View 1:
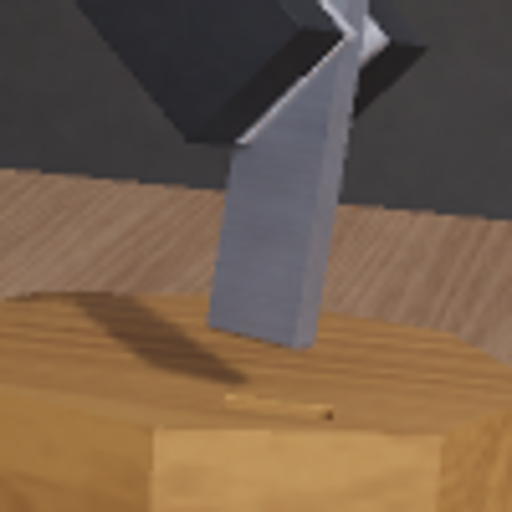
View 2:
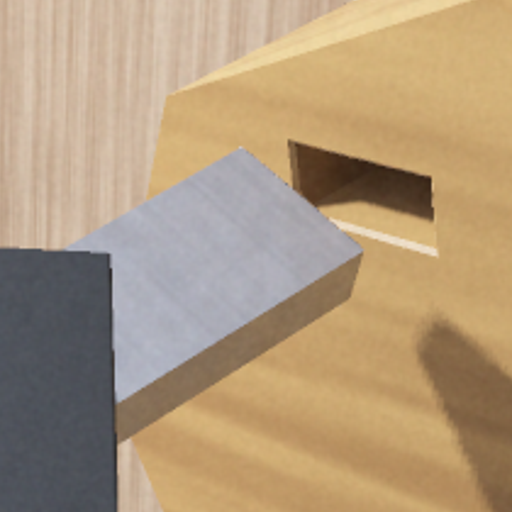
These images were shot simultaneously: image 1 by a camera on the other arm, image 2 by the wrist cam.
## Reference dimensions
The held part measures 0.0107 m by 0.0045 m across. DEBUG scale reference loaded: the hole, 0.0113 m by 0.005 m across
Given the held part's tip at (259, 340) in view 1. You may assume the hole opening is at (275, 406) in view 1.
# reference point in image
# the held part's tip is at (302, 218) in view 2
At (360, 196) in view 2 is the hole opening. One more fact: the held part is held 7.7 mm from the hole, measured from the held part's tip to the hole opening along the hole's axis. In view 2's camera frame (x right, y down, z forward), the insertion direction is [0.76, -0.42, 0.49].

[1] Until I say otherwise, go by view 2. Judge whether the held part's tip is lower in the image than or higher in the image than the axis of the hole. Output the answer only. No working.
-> higher
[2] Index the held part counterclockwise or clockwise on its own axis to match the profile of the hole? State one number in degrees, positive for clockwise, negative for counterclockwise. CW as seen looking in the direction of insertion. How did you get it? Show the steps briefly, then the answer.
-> Across its tip, its midline runs from (249, 173) to (357, 265)
Matched to the hole, that would run from (249, 199) to (358, 238)
So it's rolled about 25° clockwise
Answer: -25
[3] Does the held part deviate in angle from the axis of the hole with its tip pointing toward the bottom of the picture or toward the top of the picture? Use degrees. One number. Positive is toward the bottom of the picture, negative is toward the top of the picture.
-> -1
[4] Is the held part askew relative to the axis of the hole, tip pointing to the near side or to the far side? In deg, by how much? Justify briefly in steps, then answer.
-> Tip at (302, 218)
10 mm back along its center line: (182, 289)
If it were straight, that would be at (189, 283)
The difference has a component of 9.7 px to the far side
At about 9.93 px/mm, that's 9.7 / 9.93 = 1.0 mm
Its back end leans asin(1.0 / 10) = 6° that way, so its tip points to the near side
Answer: near side, 6°
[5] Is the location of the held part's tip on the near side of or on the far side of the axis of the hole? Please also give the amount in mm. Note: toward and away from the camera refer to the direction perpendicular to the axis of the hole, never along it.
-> near side, 3.0 mm
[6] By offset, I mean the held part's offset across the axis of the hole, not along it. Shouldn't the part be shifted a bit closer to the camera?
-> No
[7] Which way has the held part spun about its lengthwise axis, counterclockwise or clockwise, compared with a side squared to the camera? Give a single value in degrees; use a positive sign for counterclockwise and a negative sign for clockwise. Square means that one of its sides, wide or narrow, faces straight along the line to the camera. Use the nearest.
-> +30
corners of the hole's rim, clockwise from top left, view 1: (226, 395), (330, 407), (327, 418), (220, 405)
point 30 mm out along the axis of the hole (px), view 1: (295, 137)
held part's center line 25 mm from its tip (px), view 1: (294, 113)
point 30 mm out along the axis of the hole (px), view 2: (21, 396)
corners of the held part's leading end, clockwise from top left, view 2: (253, 154), (362, 246), (351, 282), (245, 191)
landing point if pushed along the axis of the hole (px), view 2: (382, 171)
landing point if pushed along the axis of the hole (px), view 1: (254, 409)
